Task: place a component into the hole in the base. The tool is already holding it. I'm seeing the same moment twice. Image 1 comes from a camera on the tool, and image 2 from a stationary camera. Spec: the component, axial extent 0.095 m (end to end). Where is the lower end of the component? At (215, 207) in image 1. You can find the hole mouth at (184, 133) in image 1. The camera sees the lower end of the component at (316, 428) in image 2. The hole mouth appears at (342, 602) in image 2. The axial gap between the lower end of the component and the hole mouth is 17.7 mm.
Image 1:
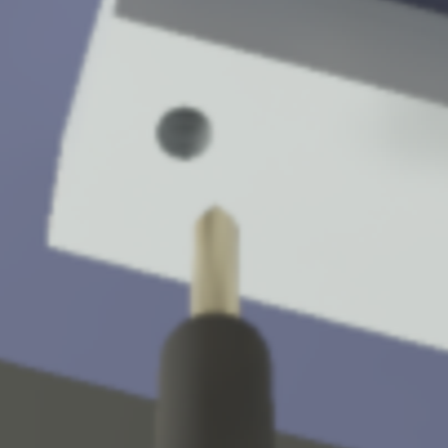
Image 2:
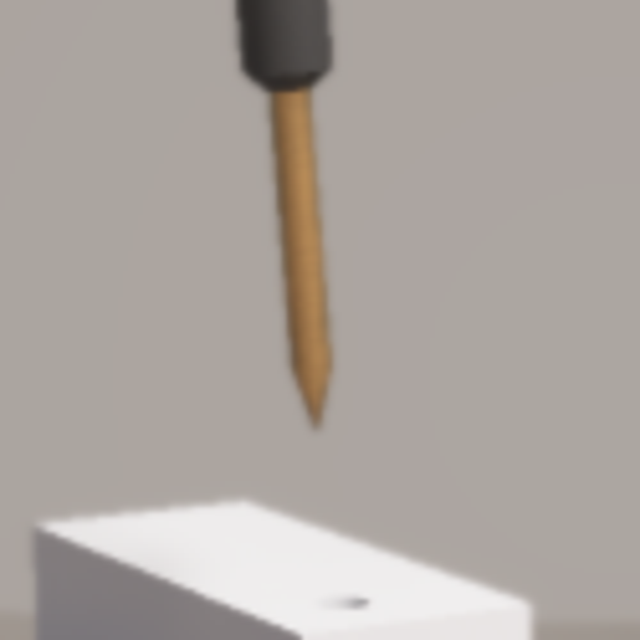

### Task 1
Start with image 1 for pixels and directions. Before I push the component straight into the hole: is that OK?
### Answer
Not yet. Swing the component's back end 5.9 deg further from the camera, pivoting on its leading end. Shift the component 3.3 mm to the left. Then guide it straight in.
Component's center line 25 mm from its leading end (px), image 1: (215, 307)
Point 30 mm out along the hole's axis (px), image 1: (178, 269)
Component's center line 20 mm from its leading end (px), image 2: (301, 236)
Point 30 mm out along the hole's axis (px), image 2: (341, 312)
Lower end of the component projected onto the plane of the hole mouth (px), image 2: (317, 598)
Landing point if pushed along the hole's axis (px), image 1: (216, 130)
